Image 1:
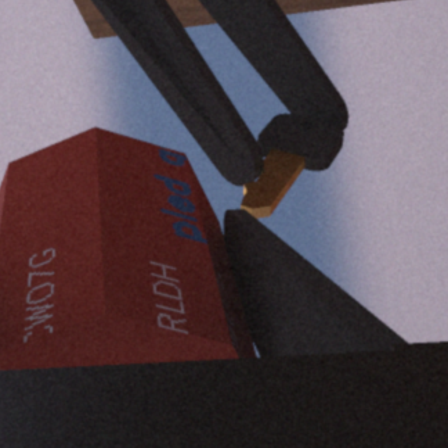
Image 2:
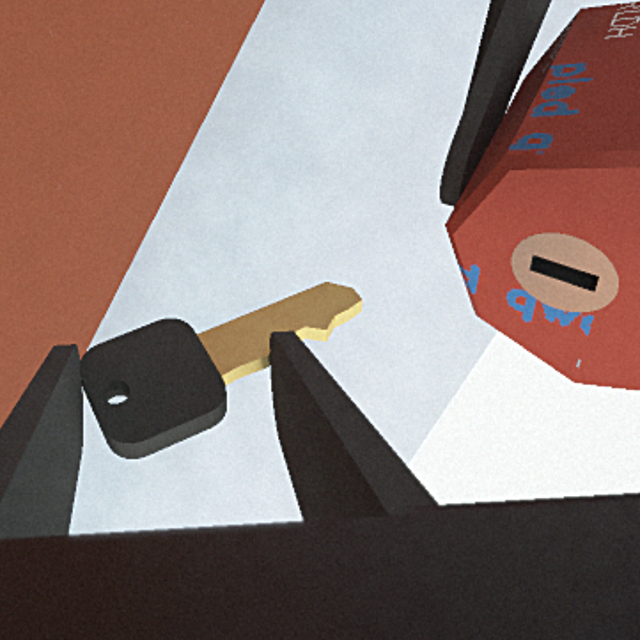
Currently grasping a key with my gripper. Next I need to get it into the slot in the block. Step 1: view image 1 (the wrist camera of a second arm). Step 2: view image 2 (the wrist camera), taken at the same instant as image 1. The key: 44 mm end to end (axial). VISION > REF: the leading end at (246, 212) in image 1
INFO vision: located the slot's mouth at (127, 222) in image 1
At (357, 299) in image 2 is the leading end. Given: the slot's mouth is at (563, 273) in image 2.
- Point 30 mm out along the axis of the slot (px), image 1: (119, 140)
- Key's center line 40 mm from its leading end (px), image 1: (307, 132)
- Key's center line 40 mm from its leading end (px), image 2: (120, 398)
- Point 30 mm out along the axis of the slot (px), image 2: (504, 426)
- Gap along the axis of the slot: 11.7 mm
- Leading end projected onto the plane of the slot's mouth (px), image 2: (385, 252)
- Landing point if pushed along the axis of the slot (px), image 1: (258, 248)
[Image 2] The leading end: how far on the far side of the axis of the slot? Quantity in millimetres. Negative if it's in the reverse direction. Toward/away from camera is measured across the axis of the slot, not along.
+13.2
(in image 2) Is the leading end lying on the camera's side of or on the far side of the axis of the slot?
Far side
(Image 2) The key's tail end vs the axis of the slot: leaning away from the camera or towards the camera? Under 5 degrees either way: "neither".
Away
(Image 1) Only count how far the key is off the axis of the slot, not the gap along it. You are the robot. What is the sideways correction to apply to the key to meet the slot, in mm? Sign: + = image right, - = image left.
-24.6 mm
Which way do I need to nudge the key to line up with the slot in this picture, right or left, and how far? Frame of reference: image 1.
Left, 24.6 mm
